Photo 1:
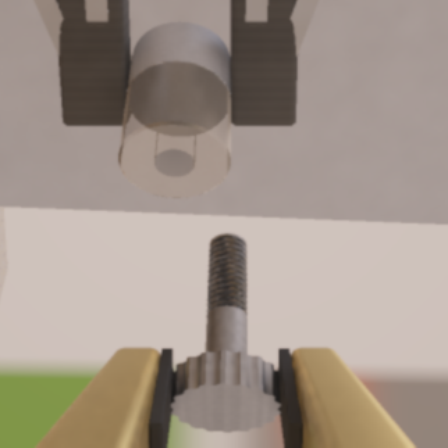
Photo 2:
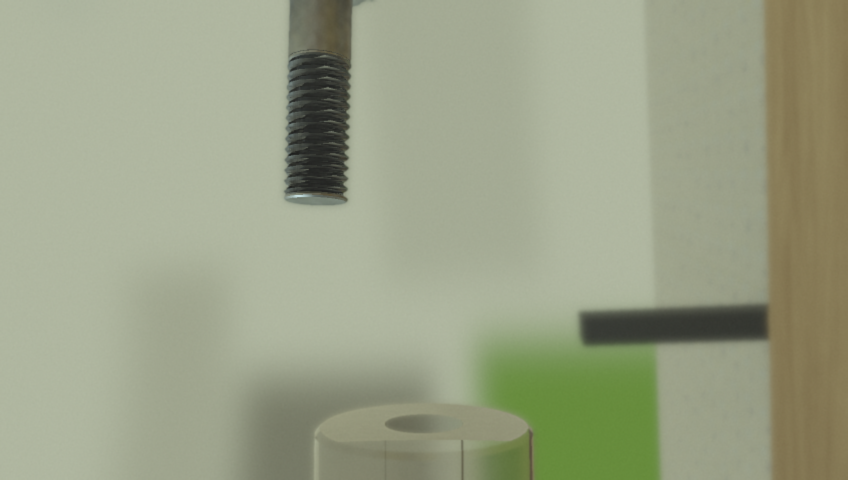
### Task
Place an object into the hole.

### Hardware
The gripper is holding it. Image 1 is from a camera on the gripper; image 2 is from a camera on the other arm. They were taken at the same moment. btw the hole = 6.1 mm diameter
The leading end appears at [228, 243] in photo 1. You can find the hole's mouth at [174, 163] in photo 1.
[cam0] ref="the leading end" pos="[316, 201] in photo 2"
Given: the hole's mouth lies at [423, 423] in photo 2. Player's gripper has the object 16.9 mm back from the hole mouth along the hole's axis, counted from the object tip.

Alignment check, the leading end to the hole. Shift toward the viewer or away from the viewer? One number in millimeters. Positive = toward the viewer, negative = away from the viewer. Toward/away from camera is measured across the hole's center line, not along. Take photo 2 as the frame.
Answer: -2
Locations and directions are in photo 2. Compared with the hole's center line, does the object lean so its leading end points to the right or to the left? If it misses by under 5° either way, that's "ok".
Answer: ok
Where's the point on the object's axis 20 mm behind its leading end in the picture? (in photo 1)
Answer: [225, 393]
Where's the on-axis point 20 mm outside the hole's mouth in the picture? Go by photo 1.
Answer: [166, 277]
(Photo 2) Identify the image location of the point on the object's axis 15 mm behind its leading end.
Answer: [321, 9]
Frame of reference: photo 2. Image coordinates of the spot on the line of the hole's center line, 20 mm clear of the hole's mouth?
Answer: [422, 167]
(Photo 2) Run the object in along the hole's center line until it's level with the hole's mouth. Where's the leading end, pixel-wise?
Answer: [314, 432]
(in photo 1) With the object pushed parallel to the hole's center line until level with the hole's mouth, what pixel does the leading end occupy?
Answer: [227, 149]
